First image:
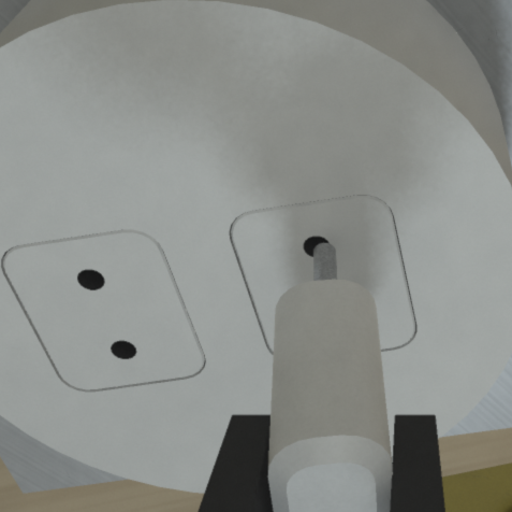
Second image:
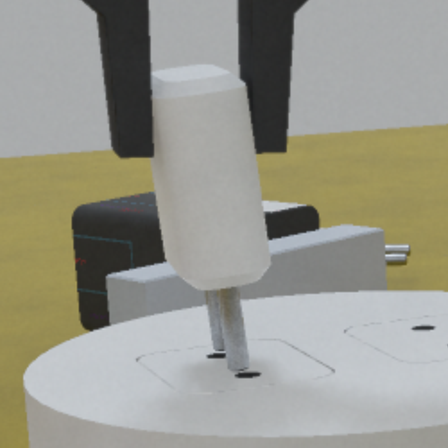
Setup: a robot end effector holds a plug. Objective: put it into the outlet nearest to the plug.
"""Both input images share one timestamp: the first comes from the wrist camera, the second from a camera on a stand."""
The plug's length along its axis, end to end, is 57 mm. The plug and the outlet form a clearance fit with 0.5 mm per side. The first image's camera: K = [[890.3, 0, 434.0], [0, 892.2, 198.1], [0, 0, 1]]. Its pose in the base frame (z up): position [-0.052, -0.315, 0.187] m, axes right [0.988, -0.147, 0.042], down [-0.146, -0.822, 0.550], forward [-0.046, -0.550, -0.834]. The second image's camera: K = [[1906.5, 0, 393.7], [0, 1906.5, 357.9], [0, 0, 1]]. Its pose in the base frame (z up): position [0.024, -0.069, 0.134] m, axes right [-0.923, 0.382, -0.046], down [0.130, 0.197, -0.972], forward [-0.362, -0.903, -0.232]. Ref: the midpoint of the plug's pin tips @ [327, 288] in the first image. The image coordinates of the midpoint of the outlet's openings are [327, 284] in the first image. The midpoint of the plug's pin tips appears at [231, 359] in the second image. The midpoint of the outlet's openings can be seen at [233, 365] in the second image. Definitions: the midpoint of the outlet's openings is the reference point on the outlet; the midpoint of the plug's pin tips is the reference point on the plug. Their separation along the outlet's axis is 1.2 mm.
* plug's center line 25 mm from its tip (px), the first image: [330, 378]
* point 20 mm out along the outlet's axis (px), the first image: [320, 353]
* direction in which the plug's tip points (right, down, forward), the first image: [-0.12, -0.55, 0.83]
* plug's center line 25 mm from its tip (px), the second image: [213, 236]
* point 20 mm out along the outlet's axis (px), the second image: [226, 266]
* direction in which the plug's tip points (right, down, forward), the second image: [0.12, 0.96, 0.24]
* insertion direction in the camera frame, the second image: [0.05, 0.97, 0.23]
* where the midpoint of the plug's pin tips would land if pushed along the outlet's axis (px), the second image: [232, 365]
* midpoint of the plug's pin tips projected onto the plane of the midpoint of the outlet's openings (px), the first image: [328, 284]
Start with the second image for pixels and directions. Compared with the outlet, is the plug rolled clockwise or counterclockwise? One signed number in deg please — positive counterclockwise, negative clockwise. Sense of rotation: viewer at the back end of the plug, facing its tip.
-8
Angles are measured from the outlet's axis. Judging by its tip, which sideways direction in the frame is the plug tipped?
Right
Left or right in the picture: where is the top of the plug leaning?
Left
